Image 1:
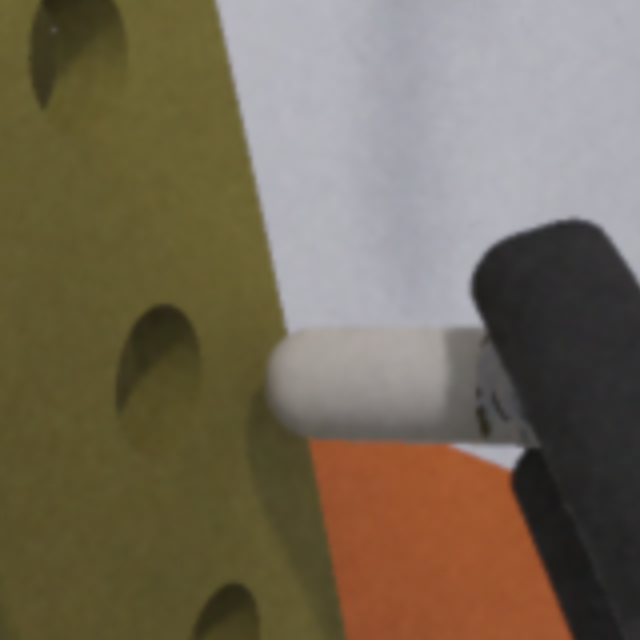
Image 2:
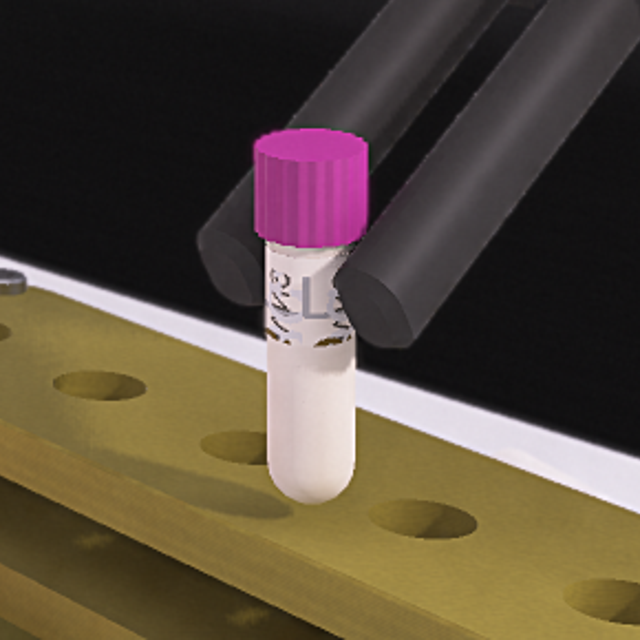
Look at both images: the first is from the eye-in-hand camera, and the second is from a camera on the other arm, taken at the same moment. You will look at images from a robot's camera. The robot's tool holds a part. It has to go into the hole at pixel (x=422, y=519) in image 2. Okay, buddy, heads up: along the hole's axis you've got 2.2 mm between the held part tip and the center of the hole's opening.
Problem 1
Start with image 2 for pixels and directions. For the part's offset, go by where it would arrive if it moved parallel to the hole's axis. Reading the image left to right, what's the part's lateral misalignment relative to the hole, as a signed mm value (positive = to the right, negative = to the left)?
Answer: -10.9 mm

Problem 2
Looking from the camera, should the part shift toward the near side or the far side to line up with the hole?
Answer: Far side

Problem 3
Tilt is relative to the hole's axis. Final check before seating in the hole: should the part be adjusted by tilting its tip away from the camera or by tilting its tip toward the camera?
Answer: It should be adjusted by tilting its tip 5° toward the camera.

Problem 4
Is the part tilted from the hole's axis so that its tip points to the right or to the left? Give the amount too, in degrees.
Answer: right, 3°

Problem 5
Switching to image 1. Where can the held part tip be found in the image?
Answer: (269, 381)

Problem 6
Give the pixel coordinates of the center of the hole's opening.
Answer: (160, 380)

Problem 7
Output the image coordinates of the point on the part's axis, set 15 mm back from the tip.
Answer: (459, 384)

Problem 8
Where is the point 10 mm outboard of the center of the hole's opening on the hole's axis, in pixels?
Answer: (284, 394)

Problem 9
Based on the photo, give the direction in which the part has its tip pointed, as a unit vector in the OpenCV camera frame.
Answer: [-0.82, 0.04, 0.58]

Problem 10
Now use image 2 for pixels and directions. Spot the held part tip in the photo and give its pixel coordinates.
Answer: (310, 499)

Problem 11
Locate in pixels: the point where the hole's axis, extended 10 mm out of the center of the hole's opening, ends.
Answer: (429, 421)

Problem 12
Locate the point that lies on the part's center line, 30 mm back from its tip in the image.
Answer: (310, 207)

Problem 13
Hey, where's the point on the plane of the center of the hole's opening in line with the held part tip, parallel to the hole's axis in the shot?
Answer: (309, 520)

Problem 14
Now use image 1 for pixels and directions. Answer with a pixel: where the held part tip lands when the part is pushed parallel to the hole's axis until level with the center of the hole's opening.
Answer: (244, 378)

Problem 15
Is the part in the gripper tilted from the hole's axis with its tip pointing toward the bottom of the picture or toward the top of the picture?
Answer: down

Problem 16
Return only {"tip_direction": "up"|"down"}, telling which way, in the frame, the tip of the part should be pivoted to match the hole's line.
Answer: {"tip_direction": "up"}

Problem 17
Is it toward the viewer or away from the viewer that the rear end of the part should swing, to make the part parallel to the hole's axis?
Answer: toward

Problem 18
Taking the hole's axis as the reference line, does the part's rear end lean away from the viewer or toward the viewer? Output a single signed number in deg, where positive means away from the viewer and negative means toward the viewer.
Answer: +5
